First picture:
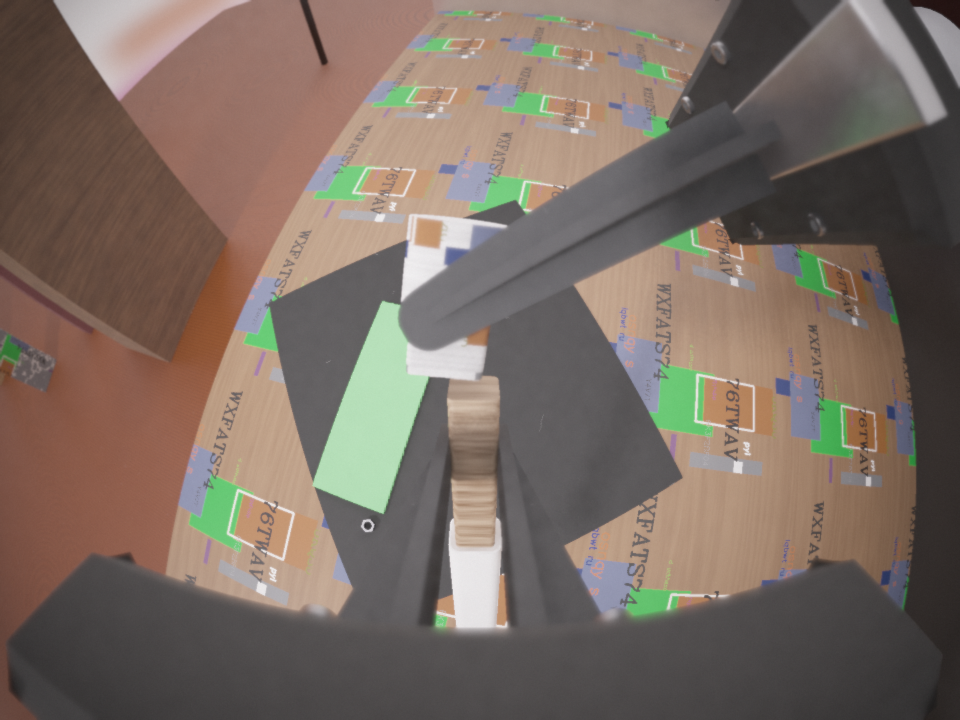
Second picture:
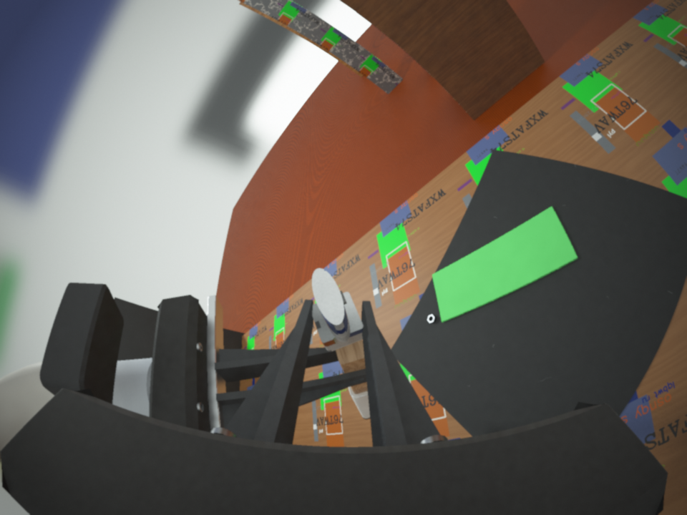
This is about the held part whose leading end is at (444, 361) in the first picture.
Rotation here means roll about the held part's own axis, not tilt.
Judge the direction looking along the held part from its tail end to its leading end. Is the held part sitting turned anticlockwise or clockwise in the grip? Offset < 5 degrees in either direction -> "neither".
Anticlockwise
